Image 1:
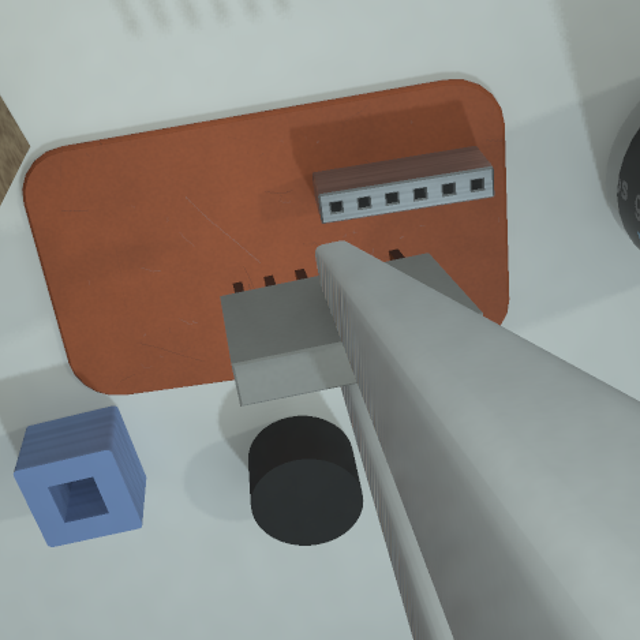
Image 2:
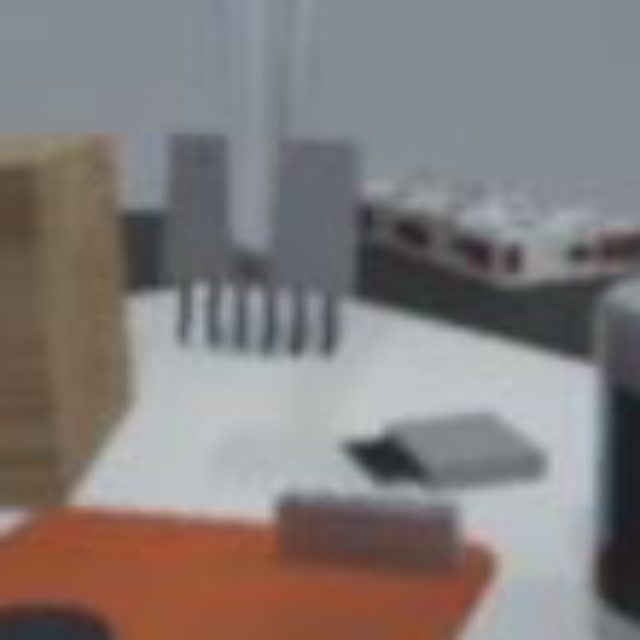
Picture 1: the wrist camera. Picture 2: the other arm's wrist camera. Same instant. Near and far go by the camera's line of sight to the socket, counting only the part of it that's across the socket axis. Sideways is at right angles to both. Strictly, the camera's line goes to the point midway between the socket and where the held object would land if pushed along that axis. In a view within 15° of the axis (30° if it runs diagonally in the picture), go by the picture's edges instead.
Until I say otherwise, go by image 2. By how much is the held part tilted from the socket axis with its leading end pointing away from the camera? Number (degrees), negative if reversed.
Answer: -6
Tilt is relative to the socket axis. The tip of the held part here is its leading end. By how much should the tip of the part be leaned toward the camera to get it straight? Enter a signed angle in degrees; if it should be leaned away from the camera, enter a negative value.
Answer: -6°
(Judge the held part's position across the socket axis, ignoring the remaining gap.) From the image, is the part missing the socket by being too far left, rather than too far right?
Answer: Yes
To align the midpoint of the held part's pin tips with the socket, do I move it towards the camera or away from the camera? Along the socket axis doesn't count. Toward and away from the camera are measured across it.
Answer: Towards
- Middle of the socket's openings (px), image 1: x=406, y=196
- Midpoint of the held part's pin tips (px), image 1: x=315, y=270
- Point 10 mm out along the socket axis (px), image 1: x=417, y=218
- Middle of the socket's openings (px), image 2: x=367, y=501
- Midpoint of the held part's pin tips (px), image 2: x=254, y=351
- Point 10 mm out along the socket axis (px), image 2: x=365, y=444
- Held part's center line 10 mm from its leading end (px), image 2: x=257, y=291
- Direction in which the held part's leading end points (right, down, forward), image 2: [-0.04, 0.97, 0.25]
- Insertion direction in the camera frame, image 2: [0.08, 0.94, 0.34]
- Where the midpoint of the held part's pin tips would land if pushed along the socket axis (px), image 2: x=262, y=491
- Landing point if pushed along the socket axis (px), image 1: x=301, y=209
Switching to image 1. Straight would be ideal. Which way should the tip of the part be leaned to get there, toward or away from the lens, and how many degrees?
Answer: Toward the lens, 7°
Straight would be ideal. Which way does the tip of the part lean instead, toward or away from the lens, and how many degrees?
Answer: Away from the lens, 7°
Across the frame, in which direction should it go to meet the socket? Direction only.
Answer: right
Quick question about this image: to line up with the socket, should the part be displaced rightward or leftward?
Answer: It should be displaced rightward.
